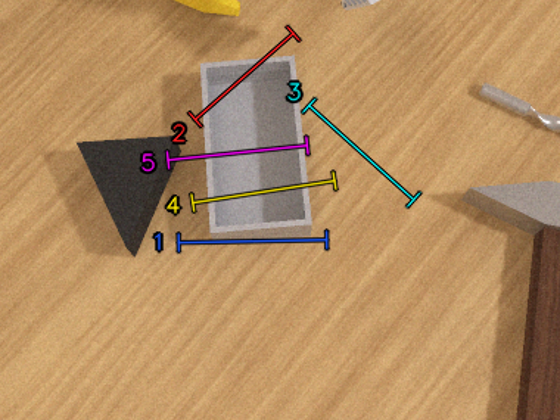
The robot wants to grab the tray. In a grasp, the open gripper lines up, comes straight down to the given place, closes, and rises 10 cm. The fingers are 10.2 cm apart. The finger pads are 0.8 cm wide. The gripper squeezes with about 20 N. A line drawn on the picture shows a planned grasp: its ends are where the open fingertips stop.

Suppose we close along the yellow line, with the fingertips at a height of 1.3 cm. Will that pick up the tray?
Yes
